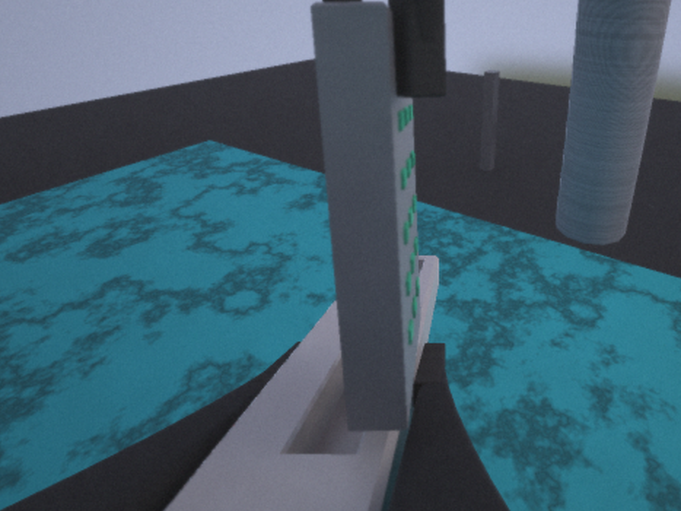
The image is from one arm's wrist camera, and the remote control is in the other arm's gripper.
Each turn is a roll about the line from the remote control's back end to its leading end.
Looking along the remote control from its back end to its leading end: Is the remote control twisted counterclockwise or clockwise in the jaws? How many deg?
32° clockwise

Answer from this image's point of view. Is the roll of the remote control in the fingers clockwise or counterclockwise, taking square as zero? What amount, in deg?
32° clockwise

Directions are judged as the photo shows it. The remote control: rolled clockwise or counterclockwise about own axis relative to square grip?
Clockwise

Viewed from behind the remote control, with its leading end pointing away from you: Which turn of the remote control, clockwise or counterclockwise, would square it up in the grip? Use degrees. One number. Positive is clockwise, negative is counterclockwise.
-32
